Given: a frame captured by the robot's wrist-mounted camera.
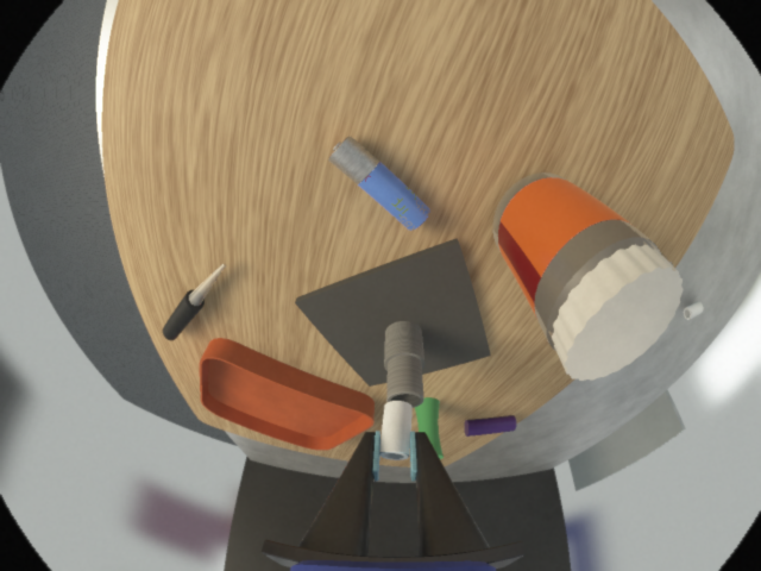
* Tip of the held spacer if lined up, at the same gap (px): (405, 409)
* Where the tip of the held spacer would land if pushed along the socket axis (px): (398, 399)
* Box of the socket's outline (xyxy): [390, 393, 420, 407]

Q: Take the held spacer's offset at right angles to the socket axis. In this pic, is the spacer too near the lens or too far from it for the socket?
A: Too near

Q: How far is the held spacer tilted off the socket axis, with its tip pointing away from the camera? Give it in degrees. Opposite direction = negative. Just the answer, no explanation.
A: 1.1
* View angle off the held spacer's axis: 62.6°
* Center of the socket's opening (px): (405, 401)

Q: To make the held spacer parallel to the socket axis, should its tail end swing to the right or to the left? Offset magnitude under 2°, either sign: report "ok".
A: Right

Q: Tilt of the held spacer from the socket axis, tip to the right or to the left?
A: Right
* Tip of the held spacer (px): (398, 407)
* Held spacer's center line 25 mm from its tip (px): (394, 451)
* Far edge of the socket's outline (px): (405, 407)
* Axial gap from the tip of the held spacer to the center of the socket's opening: 5 mm
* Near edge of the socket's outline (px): (405, 393)
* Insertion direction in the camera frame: [0.02, -0.63, 0.77]
